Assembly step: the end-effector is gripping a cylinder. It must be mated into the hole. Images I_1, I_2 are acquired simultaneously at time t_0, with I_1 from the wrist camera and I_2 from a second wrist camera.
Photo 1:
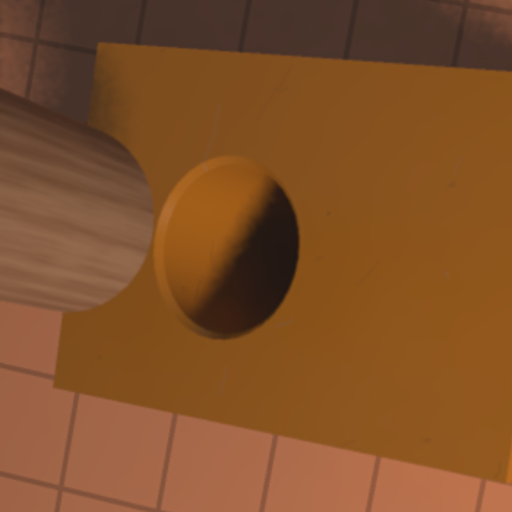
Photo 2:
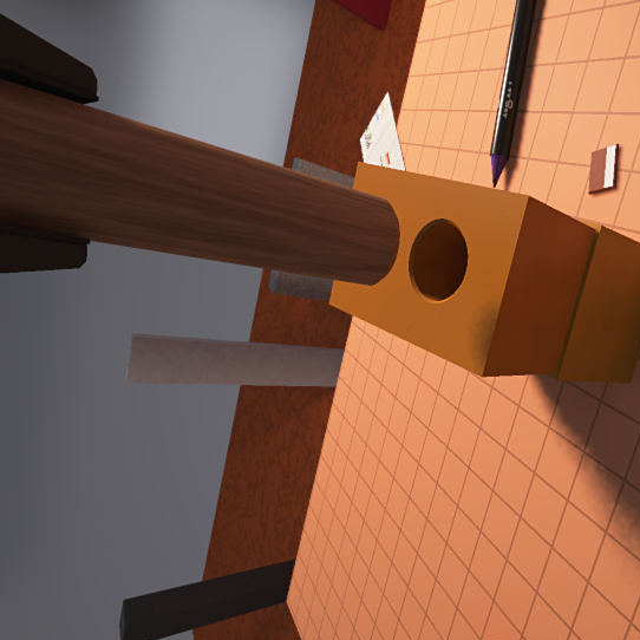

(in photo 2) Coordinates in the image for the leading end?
[382, 243]

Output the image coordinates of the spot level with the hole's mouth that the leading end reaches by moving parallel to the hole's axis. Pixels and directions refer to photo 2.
[443, 258]

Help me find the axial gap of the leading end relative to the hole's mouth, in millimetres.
19.9 mm

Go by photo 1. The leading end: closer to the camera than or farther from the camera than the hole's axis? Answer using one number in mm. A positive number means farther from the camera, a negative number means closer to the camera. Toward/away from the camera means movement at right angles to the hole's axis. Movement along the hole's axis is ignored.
2.3

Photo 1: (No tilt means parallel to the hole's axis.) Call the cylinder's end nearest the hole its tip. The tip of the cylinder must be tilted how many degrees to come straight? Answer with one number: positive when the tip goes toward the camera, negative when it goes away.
+10.5°

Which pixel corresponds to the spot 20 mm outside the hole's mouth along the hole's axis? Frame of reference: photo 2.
[375, 246]

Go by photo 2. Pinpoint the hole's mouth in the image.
[436, 261]

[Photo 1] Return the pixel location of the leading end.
[80, 222]

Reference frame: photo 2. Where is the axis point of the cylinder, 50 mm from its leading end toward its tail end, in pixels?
[94, 176]

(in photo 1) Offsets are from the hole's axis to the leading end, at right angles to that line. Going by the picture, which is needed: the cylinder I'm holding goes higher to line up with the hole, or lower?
higher

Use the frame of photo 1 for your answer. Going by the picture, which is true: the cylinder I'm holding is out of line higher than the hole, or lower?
lower

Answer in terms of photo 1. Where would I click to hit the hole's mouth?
[224, 247]

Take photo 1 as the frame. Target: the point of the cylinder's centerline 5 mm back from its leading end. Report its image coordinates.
[48, 212]

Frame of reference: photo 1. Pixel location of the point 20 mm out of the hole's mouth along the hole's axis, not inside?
[96, 214]

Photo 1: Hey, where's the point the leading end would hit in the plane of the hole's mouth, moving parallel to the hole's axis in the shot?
[210, 254]
